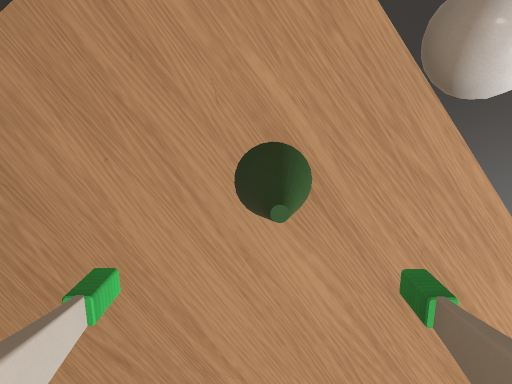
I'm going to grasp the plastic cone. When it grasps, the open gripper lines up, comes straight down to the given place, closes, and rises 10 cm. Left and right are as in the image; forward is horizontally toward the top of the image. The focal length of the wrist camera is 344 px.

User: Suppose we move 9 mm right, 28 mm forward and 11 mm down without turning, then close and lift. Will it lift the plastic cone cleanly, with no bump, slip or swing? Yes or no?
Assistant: Yes

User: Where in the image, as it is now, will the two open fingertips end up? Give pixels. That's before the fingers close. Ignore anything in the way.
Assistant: (147, 203) and (418, 203)

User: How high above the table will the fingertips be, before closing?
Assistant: 58 mm

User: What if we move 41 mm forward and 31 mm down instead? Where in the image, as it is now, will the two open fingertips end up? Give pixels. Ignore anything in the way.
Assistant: (139, 162) and (380, 162)

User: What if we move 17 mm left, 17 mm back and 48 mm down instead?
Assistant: (126, 266) and (327, 267)

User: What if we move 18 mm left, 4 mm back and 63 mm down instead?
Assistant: (133, 234) and (322, 235)

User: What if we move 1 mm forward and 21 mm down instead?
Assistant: (139, 256) and (380, 256)

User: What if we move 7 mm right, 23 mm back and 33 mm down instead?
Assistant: (165, 292) and (383, 293)

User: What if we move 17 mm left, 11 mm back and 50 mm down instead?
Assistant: (126, 254) and (327, 254)
